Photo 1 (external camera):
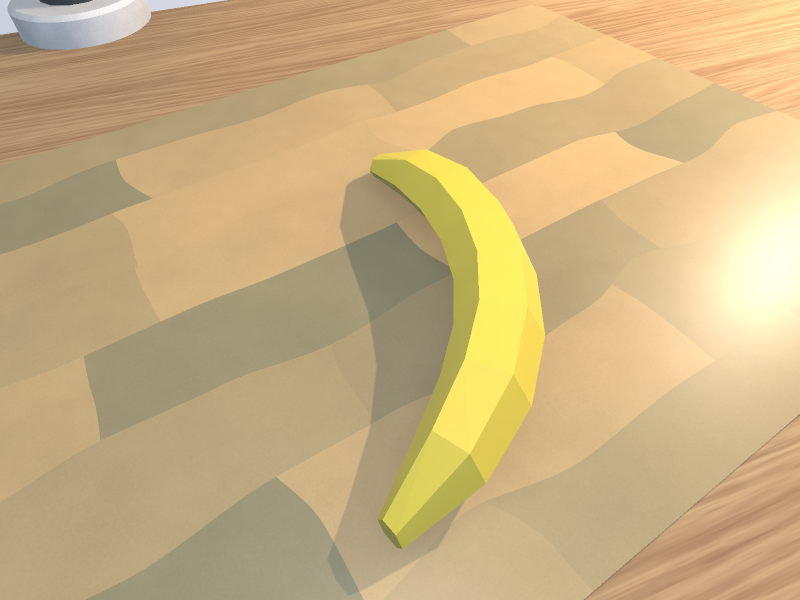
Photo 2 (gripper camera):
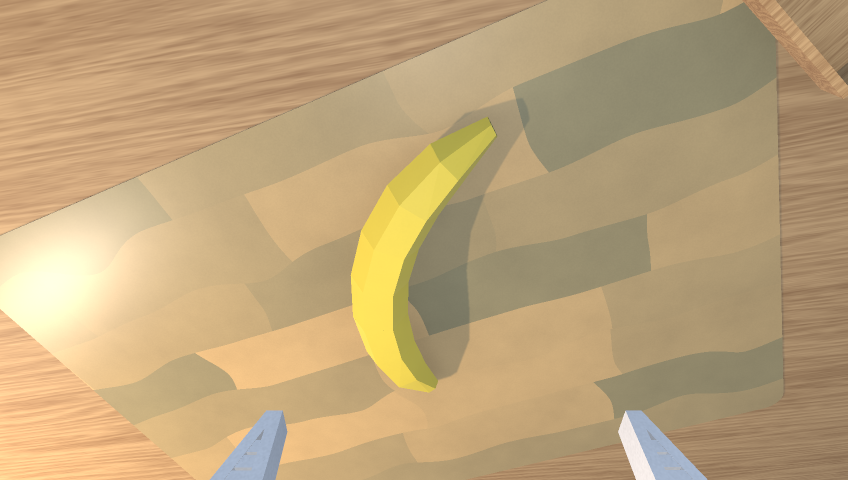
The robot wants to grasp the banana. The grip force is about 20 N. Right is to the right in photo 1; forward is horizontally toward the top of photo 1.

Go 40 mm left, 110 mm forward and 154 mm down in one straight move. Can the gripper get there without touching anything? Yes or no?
No
